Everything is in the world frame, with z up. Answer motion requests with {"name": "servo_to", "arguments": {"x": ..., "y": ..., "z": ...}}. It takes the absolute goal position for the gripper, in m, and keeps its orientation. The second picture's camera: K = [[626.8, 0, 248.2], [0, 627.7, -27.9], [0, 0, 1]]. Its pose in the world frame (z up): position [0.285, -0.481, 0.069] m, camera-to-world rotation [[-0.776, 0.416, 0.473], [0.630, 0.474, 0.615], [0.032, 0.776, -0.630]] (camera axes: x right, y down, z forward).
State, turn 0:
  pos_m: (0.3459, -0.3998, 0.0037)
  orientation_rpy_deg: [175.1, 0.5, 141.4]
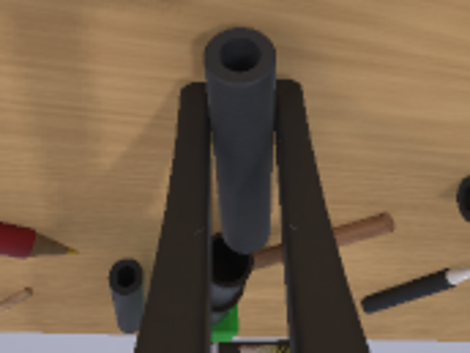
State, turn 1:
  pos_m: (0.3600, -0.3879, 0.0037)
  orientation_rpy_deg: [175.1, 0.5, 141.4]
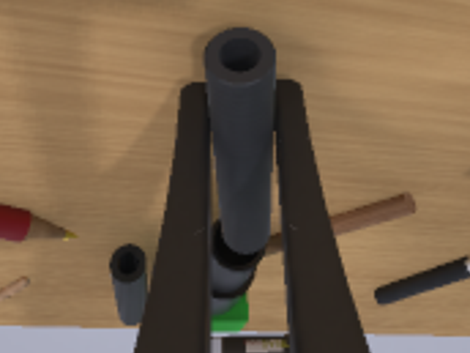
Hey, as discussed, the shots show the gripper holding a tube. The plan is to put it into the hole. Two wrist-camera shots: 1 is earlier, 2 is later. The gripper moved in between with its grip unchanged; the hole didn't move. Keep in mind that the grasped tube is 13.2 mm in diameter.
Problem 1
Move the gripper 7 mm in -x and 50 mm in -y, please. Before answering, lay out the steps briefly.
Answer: Now at (0.3600, -0.3879, 0.0037)
Move by (-0.0070, -0.0500, 0.0000)
x: 0.3600 - 0.0070 = 0.3530
y: -0.3879 - 0.0500 = -0.4379
z: 0.0037 + 0.0000 = 0.0037
Answer: {"name": "servo_to", "arguments": {"x": 0.3530, "y": -0.4379, "z": 0.0037}}
